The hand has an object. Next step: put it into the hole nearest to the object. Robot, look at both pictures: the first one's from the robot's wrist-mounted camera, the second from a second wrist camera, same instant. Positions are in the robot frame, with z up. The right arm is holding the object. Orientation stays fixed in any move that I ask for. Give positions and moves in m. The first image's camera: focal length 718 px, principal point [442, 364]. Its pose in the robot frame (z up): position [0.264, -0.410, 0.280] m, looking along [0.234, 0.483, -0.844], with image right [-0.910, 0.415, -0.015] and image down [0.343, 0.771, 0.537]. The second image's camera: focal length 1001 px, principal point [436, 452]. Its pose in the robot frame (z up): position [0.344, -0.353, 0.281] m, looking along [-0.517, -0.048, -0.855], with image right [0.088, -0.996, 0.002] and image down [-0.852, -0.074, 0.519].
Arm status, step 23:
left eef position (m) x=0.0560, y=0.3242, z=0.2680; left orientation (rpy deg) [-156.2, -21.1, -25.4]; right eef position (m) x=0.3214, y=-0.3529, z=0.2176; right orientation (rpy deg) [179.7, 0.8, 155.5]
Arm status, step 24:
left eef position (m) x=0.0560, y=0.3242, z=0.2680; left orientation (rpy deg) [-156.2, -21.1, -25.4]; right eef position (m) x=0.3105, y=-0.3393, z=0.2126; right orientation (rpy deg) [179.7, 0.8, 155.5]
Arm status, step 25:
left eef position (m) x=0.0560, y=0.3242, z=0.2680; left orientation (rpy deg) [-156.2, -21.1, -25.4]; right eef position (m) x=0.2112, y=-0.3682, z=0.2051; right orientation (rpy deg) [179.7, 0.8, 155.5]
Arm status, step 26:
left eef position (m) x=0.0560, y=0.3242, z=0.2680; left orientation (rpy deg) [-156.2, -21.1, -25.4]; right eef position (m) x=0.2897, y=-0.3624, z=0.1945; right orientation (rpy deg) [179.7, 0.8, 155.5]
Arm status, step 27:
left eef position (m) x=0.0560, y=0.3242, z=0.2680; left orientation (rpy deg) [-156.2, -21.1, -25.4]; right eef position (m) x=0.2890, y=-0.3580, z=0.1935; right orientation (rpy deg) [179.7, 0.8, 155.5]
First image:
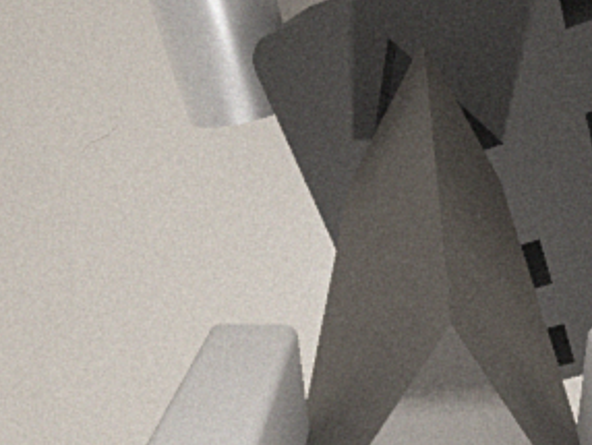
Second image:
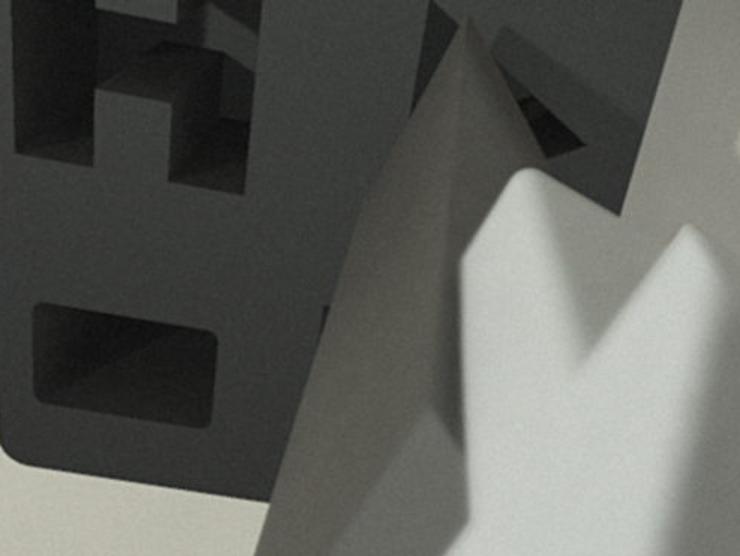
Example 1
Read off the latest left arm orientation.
[-156.2, -21.1, -25.4]

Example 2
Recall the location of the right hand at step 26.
x=0.2897, y=-0.3624, z=0.1945

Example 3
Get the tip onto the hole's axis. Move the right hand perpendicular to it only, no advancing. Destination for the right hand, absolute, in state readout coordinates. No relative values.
x=0.2908, y=-0.3588, z=0.1935
